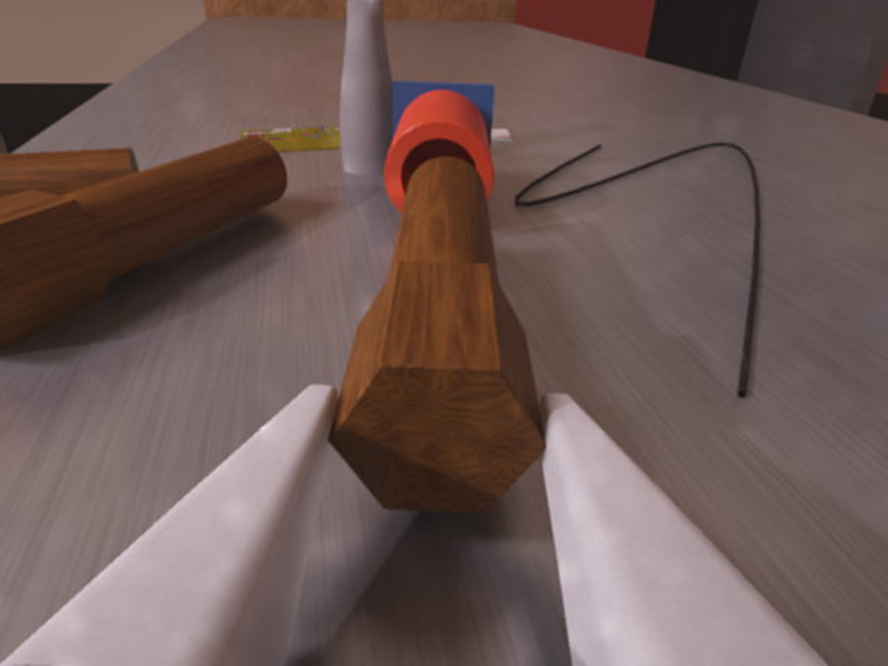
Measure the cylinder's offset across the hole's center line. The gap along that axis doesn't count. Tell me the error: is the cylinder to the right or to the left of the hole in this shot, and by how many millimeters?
To the right, 3.0 millimeters

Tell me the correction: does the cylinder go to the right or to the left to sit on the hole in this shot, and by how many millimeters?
To the left, 3.0 millimeters

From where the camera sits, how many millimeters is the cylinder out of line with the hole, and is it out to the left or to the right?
3.0 mm, to the right
